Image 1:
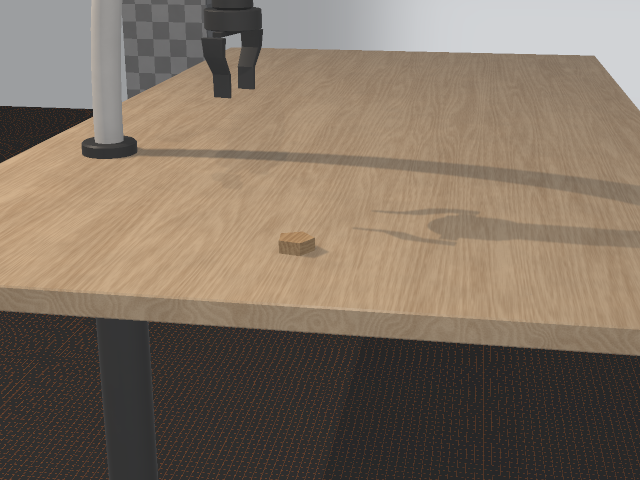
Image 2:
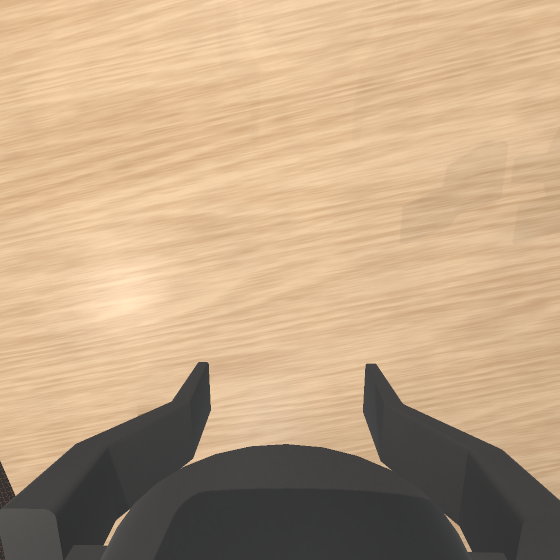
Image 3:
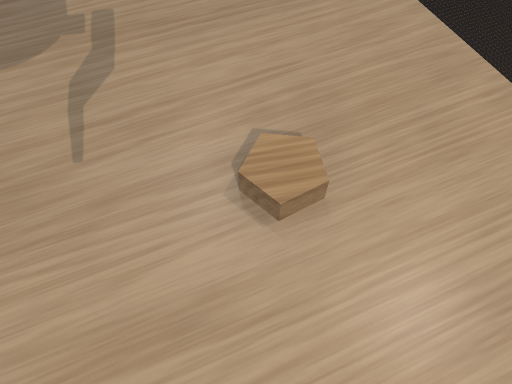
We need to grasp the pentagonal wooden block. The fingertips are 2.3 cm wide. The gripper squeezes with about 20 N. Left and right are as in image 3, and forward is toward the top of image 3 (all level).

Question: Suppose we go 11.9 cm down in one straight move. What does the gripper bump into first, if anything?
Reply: Nothing
